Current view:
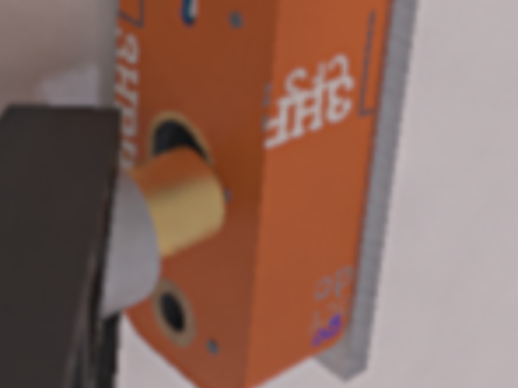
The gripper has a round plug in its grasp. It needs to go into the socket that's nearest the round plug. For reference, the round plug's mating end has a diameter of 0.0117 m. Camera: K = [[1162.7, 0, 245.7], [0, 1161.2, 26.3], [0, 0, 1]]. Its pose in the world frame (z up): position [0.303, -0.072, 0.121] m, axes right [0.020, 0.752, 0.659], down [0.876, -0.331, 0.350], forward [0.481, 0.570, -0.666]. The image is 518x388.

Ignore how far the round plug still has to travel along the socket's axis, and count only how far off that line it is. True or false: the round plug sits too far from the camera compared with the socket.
False
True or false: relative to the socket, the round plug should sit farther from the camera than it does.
True
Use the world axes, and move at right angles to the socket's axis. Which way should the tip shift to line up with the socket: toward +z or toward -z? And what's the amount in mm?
7.1 mm -z
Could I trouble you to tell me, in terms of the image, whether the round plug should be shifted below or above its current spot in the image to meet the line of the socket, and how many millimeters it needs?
Above, 4.1 mm
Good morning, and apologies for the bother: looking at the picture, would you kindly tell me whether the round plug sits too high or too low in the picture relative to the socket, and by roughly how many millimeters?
Too low, by 4.1 mm
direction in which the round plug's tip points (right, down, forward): [0.75, -0.23, 0.62]
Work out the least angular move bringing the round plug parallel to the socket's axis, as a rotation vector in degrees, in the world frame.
[0, 0, 0]
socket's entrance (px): [180, 163]
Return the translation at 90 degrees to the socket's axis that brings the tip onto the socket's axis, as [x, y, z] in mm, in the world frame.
[0.5, -0.1, -7.1]
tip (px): [203, 188]
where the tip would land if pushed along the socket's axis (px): [215, 184]
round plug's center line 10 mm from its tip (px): [139, 215]
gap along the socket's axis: 2.0 mm
